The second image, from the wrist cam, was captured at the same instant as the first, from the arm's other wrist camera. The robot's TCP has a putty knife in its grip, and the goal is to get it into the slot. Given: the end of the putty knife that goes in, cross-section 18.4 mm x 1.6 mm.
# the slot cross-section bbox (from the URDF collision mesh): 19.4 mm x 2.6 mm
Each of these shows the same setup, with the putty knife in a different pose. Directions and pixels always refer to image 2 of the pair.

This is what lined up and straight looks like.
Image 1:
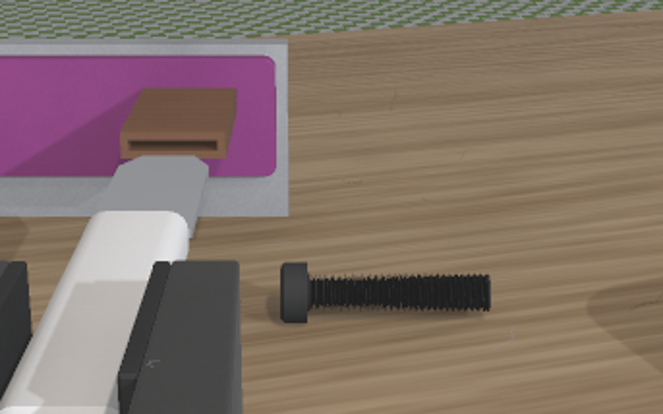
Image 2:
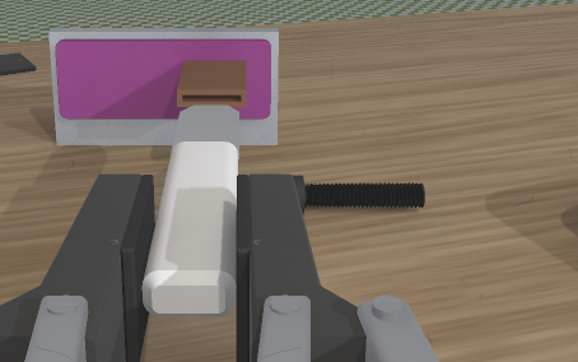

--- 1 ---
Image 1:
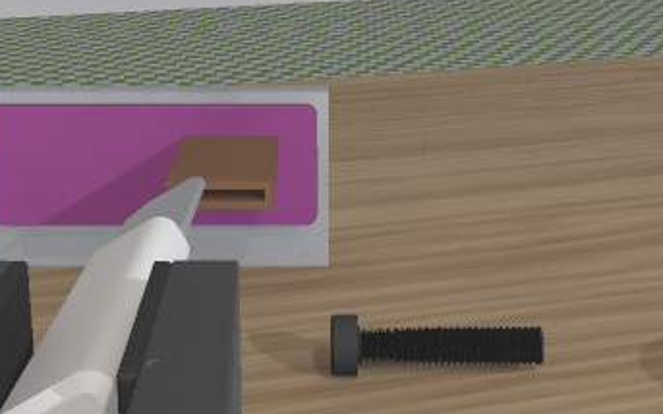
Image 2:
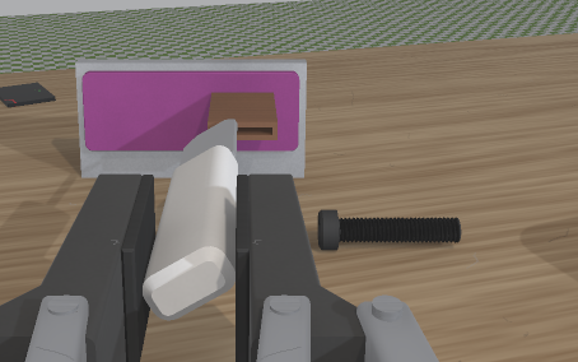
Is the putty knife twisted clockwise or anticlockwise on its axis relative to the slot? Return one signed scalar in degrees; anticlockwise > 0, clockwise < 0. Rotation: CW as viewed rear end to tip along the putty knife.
31
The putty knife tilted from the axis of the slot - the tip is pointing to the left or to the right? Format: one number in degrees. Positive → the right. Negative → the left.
0
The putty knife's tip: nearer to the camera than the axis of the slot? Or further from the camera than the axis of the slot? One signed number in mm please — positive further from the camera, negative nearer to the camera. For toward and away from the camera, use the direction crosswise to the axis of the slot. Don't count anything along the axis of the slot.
-1.2
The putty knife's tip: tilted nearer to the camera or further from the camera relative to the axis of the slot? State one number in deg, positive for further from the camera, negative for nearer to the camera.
3
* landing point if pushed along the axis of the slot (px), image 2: (211, 126)
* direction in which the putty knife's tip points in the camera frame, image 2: [0.00, -0.20, 0.98]

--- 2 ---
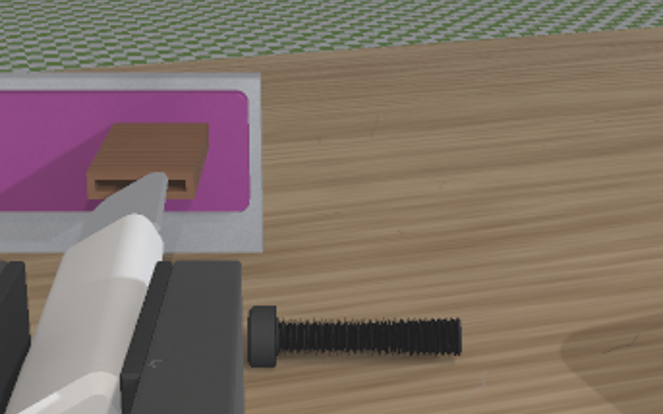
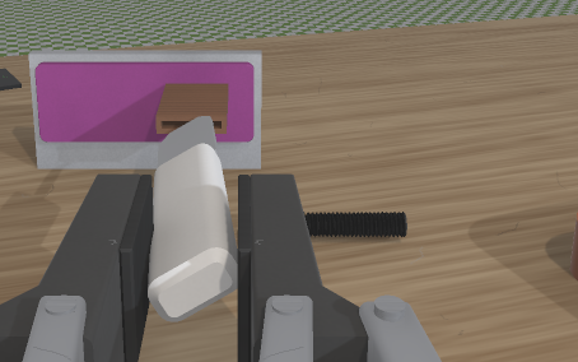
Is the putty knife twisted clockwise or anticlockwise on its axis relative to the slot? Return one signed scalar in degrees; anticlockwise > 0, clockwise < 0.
29
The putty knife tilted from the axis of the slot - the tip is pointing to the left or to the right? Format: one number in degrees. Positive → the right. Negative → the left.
-4
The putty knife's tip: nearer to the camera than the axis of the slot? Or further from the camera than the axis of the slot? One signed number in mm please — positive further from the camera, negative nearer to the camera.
-0.3
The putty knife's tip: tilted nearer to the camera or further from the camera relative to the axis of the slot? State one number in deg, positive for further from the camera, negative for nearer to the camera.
5
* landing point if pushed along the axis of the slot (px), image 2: (185, 123)
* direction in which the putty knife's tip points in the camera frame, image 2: [-0.09, -0.21, 0.97]

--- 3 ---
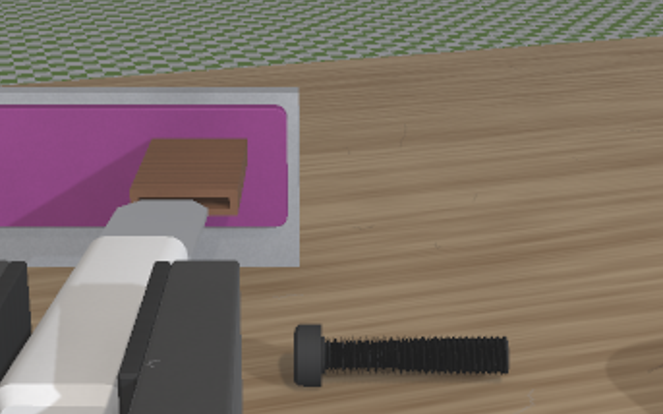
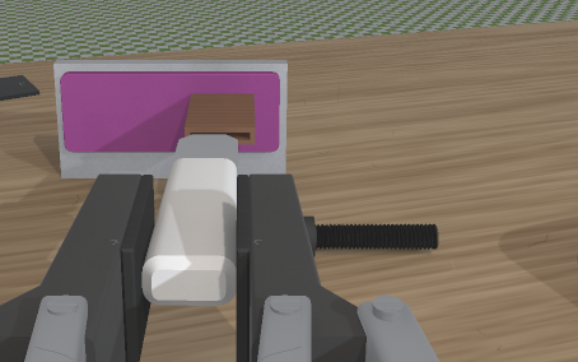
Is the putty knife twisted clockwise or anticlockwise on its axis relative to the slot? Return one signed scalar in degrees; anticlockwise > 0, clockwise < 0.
0
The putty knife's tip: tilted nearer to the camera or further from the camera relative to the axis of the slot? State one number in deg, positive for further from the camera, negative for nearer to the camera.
7
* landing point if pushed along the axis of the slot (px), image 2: (209, 135)
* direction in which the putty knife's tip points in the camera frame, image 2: [-0.01, -0.17, 0.98]

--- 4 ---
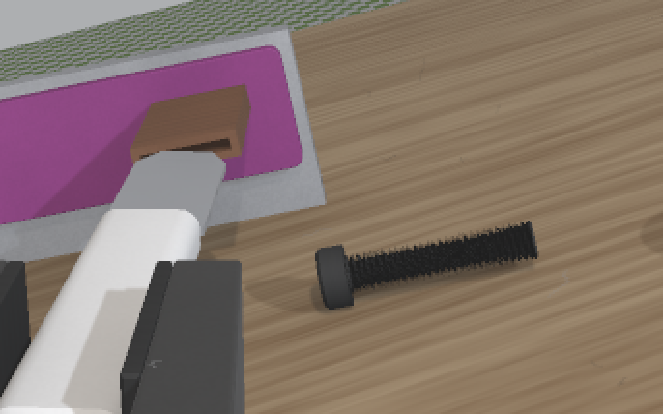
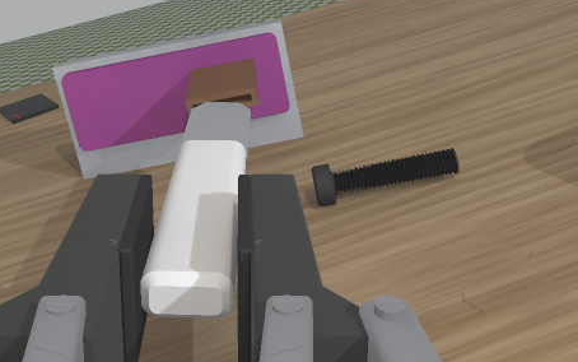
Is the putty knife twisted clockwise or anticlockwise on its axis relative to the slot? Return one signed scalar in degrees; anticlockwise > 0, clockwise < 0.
-12
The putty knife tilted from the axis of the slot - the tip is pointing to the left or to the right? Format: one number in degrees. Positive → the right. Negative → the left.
2
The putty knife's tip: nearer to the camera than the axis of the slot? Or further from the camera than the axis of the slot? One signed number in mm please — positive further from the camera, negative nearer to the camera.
0.0
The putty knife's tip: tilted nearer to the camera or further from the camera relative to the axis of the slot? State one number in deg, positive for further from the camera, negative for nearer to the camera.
-1
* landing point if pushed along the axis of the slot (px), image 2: (222, 103)
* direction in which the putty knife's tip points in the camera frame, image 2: [0.04, -0.30, 0.95]
